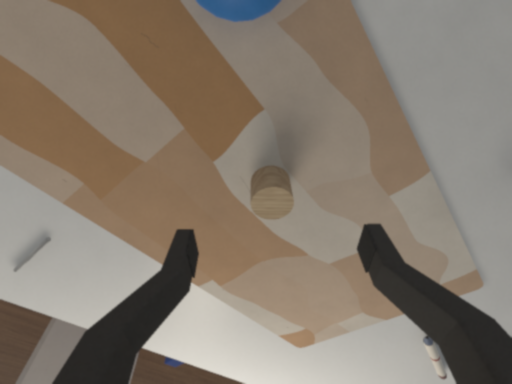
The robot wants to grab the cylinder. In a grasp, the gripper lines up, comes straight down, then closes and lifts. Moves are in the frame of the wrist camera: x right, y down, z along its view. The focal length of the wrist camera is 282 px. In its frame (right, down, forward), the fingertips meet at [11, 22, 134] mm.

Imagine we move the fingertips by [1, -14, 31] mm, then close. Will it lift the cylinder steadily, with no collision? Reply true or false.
false
